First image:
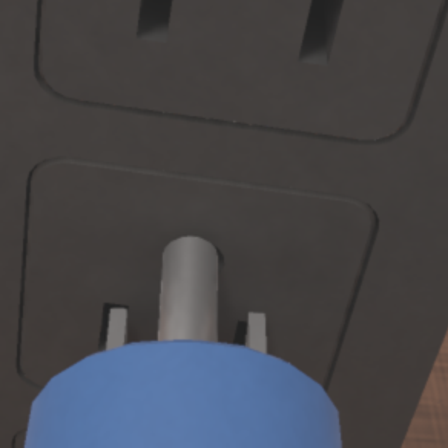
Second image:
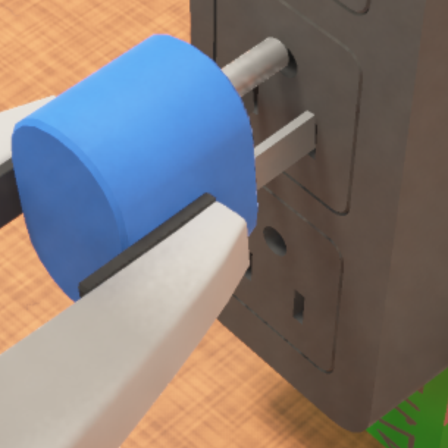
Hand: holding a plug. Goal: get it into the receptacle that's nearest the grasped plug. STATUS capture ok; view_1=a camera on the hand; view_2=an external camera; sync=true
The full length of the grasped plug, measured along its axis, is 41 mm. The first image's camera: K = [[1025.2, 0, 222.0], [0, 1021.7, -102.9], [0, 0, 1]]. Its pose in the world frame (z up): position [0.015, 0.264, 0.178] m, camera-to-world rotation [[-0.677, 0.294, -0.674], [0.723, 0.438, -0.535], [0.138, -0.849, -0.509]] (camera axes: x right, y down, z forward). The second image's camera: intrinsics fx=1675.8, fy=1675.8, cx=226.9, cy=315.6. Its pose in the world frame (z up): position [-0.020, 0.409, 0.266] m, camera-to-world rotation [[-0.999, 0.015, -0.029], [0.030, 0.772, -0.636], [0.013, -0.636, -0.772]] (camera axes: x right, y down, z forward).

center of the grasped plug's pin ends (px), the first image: (188, 293)
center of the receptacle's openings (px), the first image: (185, 302)
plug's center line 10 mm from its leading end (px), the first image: (185, 396)
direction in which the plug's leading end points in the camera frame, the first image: [0.00, -0.52, 0.85]
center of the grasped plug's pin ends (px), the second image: (280, 82)
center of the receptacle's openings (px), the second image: (282, 90)
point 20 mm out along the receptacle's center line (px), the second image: (179, 154)
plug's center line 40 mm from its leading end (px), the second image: (75, 224)
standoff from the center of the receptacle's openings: 0.6 mm
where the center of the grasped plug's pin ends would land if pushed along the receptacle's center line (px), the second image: (283, 80)
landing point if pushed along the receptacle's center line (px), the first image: (189, 288)

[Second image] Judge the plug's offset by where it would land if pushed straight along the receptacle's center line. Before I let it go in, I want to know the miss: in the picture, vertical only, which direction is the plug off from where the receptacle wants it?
Up

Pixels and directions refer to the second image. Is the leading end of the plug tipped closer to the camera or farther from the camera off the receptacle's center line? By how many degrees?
farther, 1°

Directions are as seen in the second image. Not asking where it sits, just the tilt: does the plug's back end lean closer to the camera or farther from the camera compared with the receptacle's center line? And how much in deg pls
closer, 1°

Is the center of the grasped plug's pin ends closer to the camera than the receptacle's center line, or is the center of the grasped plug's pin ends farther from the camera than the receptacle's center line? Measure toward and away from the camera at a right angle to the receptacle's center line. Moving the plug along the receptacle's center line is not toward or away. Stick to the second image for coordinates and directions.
closer

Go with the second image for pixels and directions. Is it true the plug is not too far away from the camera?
Yes

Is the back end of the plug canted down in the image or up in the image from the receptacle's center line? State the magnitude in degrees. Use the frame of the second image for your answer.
down, 3°

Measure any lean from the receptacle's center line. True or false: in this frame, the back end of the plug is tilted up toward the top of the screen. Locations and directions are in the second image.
False

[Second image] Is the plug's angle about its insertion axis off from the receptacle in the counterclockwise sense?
Yes.

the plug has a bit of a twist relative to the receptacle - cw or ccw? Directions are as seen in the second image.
ccw
